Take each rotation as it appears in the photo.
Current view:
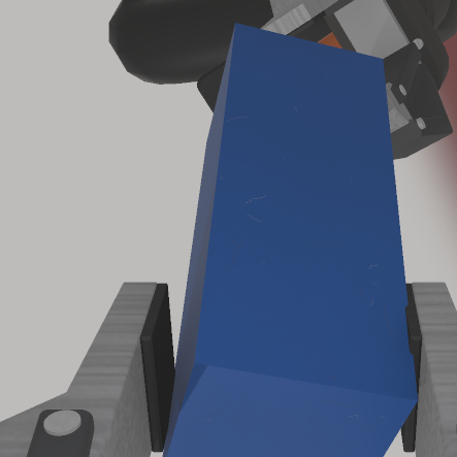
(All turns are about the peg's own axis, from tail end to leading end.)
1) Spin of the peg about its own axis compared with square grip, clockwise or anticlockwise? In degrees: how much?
Clockwise, 15.6°
